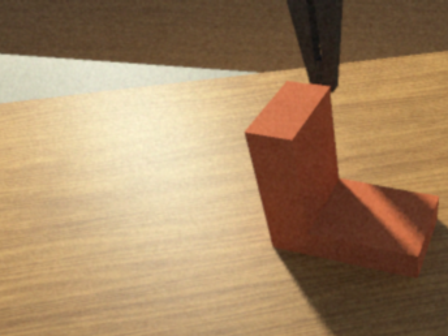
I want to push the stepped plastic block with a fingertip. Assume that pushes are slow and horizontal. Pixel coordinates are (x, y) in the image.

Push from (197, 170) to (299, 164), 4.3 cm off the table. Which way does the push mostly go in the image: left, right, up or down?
right

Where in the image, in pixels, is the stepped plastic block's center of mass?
(328, 191)

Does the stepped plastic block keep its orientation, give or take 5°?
Yes
